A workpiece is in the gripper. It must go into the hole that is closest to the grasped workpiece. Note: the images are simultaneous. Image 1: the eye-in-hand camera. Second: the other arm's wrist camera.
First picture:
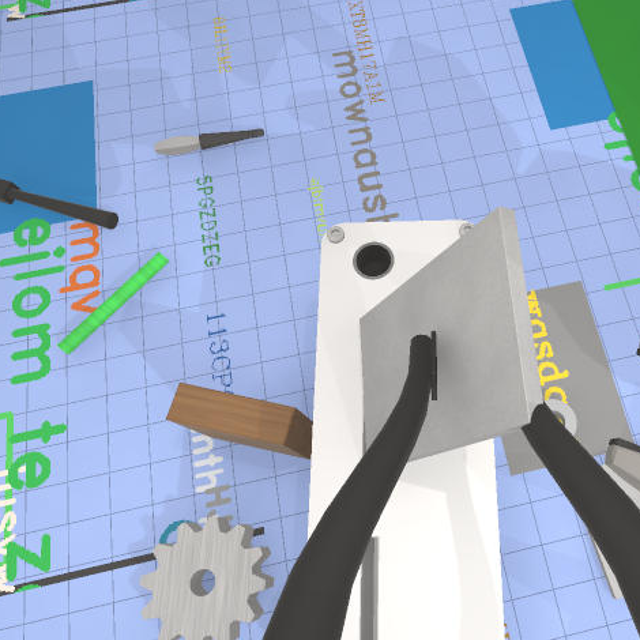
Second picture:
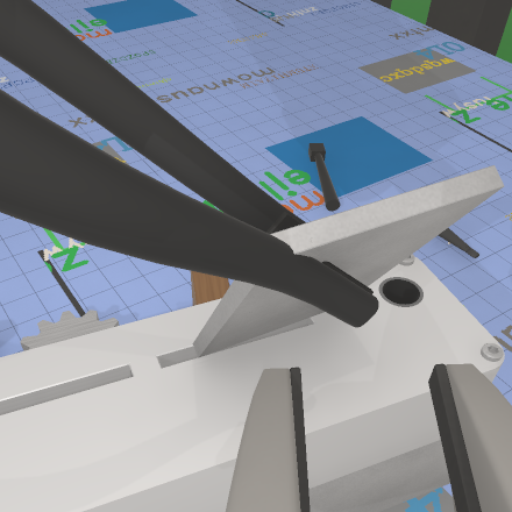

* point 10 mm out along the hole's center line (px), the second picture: [238, 317]
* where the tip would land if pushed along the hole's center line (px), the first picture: [370, 393]
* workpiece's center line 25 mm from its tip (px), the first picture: [403, 373]

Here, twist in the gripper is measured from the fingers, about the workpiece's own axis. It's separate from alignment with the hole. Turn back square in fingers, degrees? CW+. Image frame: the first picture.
+4.4°
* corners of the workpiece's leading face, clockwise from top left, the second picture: [192, 343], [335, 293], [340, 306], [198, 358]

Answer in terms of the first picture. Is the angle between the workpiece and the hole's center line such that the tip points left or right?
left

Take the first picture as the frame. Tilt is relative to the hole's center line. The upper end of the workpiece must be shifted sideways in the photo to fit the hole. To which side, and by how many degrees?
Left, 31.4°
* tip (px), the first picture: [369, 392]

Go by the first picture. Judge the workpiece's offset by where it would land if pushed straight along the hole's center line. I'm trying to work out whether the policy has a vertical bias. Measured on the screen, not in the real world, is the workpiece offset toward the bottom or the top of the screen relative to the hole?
Top
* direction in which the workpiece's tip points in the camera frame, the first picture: [-0.53, 0.32, 0.79]
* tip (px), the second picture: [269, 324]

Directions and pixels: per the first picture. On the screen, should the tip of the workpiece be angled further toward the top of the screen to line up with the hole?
Yes
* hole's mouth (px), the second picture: [237, 338]
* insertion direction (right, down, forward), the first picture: [-0.01, 0.33, 0.94]
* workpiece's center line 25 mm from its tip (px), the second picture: [293, 302]
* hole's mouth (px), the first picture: [371, 426]
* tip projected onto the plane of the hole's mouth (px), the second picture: [269, 328]

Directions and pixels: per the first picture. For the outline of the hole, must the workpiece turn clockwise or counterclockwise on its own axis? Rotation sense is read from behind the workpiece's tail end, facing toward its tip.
clockwise
